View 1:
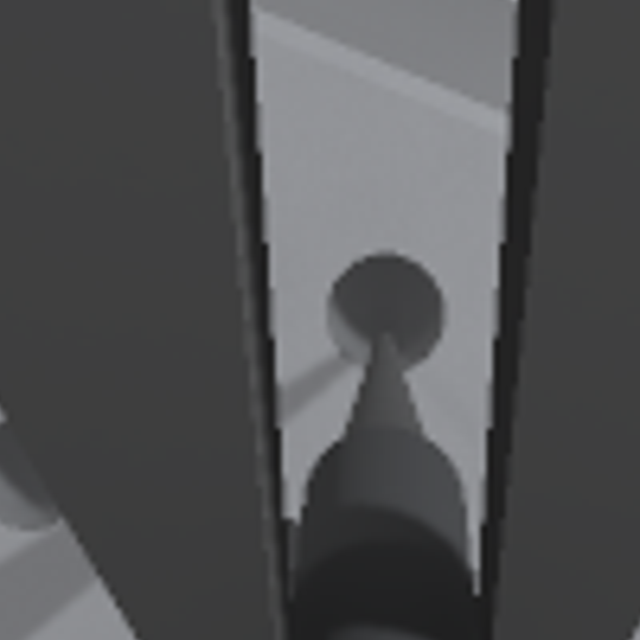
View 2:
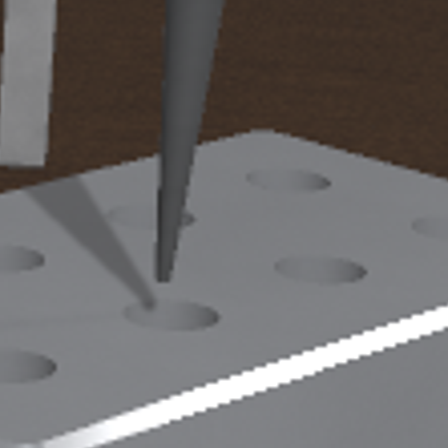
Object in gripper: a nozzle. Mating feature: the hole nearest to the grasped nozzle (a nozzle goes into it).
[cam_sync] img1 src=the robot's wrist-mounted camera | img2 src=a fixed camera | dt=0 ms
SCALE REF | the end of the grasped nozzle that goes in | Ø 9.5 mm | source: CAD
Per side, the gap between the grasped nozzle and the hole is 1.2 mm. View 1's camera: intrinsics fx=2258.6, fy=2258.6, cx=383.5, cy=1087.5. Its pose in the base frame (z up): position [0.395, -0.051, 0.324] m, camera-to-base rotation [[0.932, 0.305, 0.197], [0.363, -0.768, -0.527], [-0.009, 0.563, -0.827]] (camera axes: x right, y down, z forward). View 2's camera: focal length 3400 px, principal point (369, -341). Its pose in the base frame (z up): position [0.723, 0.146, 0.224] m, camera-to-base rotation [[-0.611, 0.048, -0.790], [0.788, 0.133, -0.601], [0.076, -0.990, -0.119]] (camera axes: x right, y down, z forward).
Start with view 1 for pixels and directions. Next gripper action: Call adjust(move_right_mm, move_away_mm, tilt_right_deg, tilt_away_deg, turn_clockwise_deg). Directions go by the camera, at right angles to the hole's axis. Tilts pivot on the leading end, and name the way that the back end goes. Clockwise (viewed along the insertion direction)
adjust(0.1, -1.5, 0, 3, 0)
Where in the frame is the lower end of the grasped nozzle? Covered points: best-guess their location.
(383, 341)
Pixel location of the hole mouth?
(385, 314)
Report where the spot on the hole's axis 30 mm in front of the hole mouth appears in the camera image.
(382, 409)
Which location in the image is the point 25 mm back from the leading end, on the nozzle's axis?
(383, 409)
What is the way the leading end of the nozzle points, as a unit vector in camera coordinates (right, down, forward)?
[0.00, -0.52, 0.85]
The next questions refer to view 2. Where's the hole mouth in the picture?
(171, 314)
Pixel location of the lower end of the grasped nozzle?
(162, 279)
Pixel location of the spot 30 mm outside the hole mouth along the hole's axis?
(188, 73)
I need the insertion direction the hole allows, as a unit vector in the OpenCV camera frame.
[-0.08, 0.99, 0.12]
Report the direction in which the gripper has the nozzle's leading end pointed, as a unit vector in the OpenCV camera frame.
[-0.12, 0.98, 0.14]
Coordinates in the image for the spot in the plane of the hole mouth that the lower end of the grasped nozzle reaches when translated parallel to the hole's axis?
(160, 312)
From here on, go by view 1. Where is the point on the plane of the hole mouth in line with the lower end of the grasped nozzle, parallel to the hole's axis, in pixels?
(384, 329)
